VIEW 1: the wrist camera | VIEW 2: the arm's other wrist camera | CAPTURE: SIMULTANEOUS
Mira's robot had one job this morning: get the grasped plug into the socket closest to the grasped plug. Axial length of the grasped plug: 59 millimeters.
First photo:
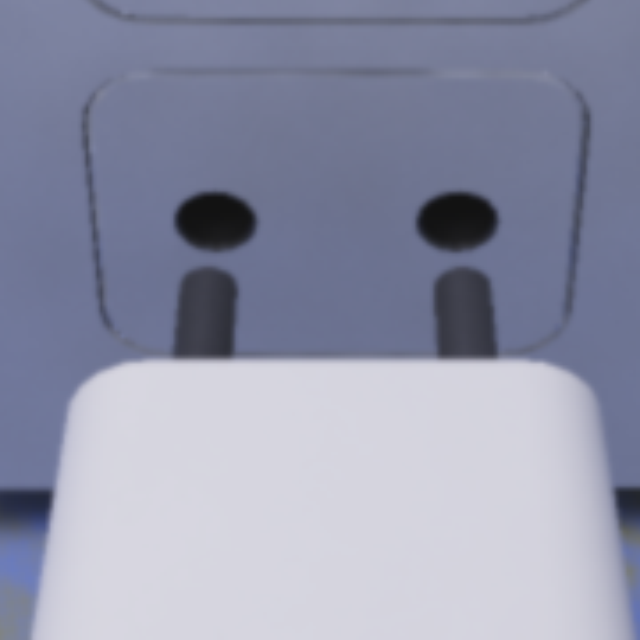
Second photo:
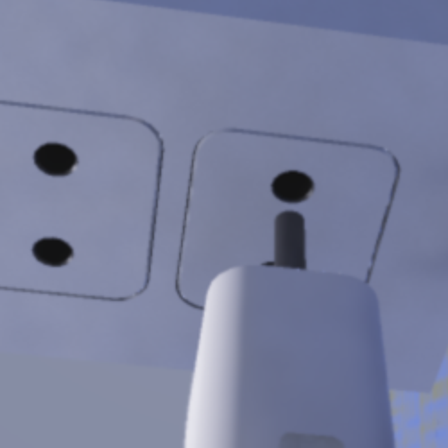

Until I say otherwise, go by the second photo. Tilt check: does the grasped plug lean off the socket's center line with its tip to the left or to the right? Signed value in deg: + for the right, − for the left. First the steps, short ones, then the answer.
Tip at [279, 265]
20 mm back along its center line: [279, 382]
If it were straight, that would be at [279, 382]
The difference has a component of 0.4 px to the left
At about 7.72 px/mm, that's 0.4 / 7.72 = 0.1 mm
Its back end leans asin(0.1 / 20) = 0° that way
Answer: 0
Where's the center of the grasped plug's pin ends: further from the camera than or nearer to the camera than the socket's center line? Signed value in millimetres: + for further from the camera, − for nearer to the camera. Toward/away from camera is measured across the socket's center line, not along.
0.0
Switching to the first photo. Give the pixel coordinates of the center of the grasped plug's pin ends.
[335, 282]
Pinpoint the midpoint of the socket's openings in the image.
[336, 222]
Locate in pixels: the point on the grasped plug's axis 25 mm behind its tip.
[334, 582]
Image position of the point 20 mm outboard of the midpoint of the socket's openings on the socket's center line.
[336, 433]
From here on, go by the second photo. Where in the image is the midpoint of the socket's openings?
[282, 232]
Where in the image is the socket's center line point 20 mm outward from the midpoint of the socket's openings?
[283, 339]
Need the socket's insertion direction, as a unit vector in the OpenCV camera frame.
[-0.01, -0.52, 0.86]
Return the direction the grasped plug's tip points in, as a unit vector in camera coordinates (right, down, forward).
[0.00, -0.52, 0.86]
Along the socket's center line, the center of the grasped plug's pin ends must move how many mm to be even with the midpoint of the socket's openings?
6.8 mm
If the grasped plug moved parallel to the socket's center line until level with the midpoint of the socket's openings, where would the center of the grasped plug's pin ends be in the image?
[279, 232]
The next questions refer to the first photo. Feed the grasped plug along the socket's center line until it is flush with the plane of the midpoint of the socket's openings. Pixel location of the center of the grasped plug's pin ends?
[335, 217]
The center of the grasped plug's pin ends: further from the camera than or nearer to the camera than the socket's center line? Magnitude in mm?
Nearer, 0.5 mm
